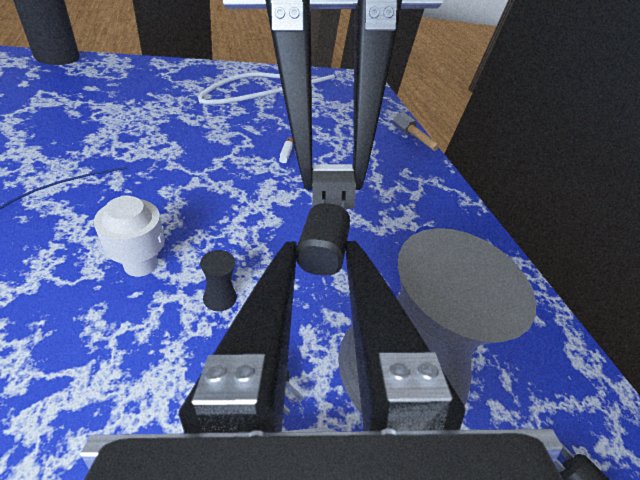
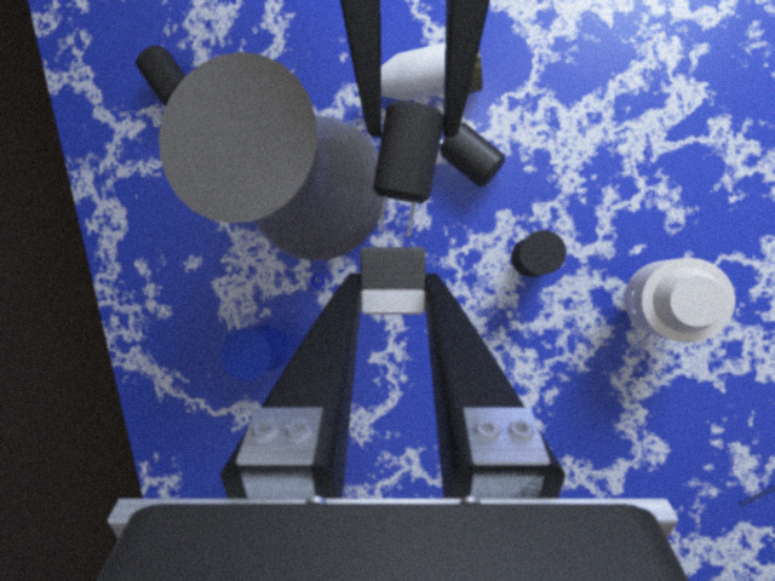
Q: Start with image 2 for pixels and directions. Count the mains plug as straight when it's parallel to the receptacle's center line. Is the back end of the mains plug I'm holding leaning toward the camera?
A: No.
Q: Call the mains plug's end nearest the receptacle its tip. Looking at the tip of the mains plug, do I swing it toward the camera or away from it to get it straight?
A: Away
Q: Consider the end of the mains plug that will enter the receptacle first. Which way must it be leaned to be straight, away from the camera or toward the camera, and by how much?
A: Away from the camera, 3°
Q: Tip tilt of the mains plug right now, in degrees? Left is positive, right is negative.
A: +10°
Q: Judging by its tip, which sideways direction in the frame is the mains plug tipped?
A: Left
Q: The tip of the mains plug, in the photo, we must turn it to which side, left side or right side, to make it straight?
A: right
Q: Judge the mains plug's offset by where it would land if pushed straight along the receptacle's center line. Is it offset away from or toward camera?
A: Away
